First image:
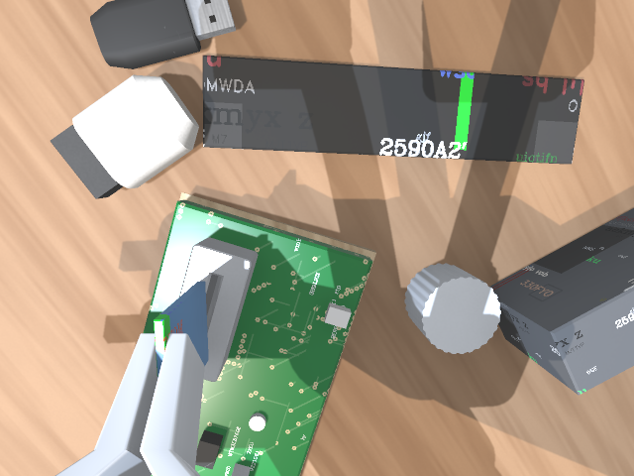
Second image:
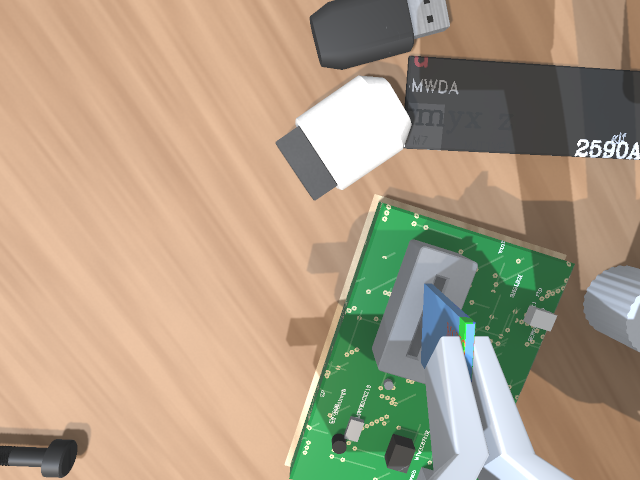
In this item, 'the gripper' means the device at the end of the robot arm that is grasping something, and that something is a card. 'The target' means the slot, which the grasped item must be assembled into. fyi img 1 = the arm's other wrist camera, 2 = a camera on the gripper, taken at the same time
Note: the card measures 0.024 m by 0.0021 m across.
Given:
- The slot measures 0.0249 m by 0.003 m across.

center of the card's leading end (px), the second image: (425, 323)
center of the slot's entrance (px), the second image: (427, 318)
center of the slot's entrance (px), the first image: (204, 315)
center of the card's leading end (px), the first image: (203, 320)
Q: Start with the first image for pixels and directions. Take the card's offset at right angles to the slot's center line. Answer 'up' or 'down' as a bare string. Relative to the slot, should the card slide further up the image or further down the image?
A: up
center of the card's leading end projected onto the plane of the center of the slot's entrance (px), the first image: (203, 320)
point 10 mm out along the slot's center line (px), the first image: (194, 328)
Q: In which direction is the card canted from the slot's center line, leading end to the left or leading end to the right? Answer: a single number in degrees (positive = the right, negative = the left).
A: 0
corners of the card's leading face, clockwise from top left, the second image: (424, 283), (431, 283), (427, 362), (420, 362)
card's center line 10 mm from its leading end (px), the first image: (193, 334)
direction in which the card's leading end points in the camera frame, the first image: [0.00, -0.16, 0.99]
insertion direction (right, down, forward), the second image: [0.00, -0.16, 0.99]
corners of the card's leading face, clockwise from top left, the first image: (198, 280), (205, 280), (208, 359), (201, 359)
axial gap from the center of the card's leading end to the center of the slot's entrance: 0 mm
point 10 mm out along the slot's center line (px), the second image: (437, 331)
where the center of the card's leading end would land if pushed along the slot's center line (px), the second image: (425, 323)
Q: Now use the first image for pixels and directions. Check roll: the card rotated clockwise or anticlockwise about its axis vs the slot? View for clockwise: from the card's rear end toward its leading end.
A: anticlockwise
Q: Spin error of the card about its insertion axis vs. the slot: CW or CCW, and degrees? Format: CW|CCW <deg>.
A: CCW 17
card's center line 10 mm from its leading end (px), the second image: (436, 336)
